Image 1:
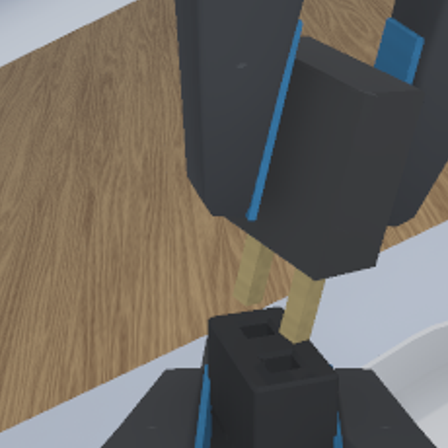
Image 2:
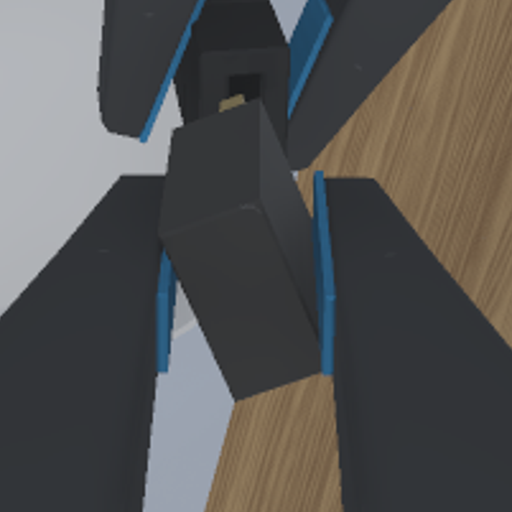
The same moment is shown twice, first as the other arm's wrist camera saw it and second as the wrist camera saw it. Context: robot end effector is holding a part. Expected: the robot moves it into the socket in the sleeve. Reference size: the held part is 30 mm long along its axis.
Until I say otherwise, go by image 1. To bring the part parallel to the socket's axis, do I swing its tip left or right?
right
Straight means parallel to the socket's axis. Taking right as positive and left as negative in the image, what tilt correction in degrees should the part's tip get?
12°
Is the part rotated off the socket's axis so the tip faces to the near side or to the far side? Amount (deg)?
far side, 3°
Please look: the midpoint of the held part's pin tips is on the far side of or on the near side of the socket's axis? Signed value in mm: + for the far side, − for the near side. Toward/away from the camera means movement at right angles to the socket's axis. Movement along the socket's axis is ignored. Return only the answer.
0.0
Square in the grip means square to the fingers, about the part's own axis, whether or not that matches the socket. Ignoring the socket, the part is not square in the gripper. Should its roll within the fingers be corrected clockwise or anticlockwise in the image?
Clockwise
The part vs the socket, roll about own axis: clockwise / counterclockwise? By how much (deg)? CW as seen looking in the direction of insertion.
counterclockwise, 22°
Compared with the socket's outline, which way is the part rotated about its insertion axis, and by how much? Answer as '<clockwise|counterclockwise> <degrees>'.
counterclockwise 22
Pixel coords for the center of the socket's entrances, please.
x=269, y=343
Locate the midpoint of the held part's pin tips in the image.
x=270, y=316
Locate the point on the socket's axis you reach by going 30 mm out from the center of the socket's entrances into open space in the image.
x=272, y=80
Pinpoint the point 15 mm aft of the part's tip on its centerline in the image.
x=301, y=194
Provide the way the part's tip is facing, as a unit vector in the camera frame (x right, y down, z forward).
[-0.22, 0.92, 0.33]
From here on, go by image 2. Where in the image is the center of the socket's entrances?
x=244, y=123
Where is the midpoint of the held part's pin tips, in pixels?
x=249, y=140
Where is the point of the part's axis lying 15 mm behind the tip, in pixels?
x=248, y=214
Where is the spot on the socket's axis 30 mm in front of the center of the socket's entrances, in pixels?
x=303, y=314
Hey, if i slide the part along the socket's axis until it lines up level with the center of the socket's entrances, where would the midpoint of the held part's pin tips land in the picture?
x=244, y=123
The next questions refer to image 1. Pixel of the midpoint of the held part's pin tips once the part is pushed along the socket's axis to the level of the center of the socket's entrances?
x=269, y=343
